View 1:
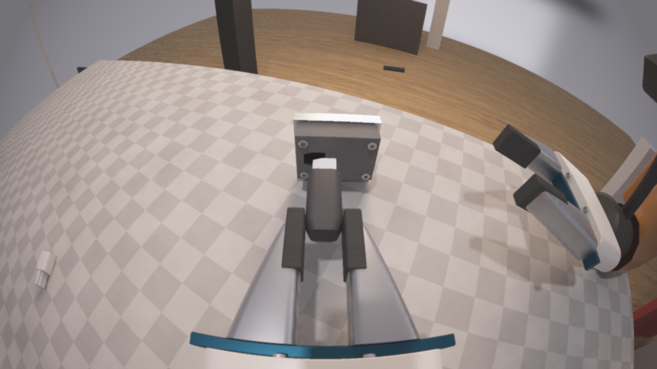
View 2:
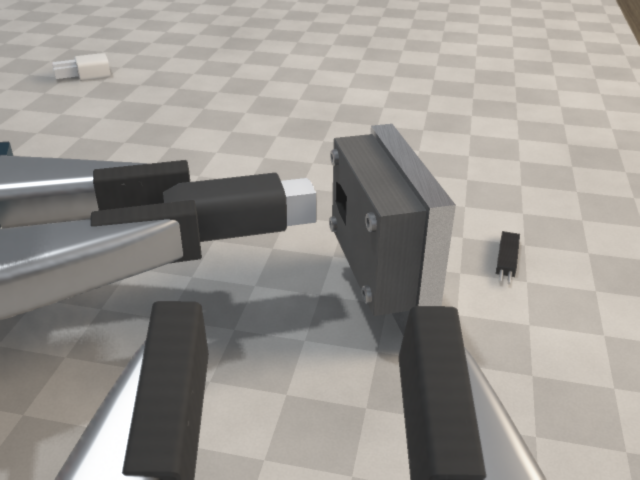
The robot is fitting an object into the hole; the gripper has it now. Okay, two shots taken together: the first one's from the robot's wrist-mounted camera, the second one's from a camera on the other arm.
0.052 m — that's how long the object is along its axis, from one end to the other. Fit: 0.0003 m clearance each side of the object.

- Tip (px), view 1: [324, 165]
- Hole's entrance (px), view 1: [314, 159]
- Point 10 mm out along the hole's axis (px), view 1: [313, 169]
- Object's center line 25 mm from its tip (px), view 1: [324, 195]
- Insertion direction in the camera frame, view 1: [-0.01, -0.75, 0.66]
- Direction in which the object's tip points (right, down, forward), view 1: [-0.01, -0.75, 0.66]
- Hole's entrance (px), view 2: [341, 201]
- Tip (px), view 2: [311, 197]
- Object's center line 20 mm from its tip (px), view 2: [257, 204]
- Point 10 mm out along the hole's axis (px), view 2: [315, 204]
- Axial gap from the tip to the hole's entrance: 13 mm
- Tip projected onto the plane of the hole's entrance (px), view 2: [346, 193]
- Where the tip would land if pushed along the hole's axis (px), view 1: [324, 151]

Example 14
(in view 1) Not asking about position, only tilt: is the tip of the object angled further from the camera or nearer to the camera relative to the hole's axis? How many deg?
0.0°

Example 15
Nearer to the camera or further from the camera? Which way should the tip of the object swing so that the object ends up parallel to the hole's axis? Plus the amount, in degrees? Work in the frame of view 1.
0.0°

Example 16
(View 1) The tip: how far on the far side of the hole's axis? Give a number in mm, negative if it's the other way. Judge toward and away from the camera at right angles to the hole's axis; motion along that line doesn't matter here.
-7

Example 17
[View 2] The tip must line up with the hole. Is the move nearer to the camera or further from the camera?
Further

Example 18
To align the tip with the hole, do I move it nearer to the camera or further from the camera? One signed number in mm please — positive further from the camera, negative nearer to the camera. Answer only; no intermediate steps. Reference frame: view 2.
+10
